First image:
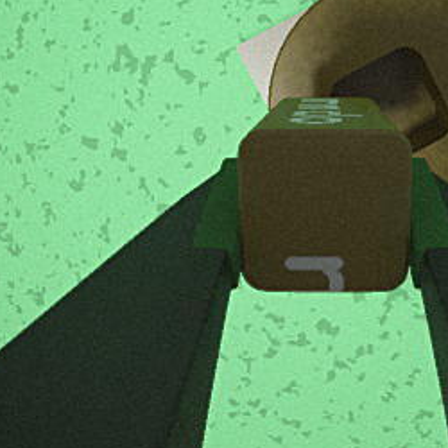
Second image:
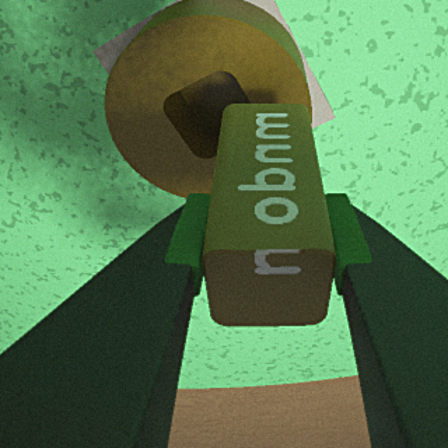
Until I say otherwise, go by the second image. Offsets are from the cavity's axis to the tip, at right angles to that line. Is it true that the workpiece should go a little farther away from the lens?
Yes

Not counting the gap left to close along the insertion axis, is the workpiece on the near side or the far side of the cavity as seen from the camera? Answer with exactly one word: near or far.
near

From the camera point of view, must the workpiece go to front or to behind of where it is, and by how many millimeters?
To behind, 9.4 mm

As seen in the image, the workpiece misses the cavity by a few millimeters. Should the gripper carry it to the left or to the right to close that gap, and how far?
To the left, 19.3 mm

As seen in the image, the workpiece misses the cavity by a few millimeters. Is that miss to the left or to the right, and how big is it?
To the right, 19.3 mm

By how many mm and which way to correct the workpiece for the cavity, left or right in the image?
19.3 mm left

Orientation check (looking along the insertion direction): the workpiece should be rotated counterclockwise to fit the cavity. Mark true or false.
True

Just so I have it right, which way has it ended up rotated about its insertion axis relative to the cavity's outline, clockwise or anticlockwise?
Clockwise

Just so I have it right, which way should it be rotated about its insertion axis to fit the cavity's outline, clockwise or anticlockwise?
Anticlockwise
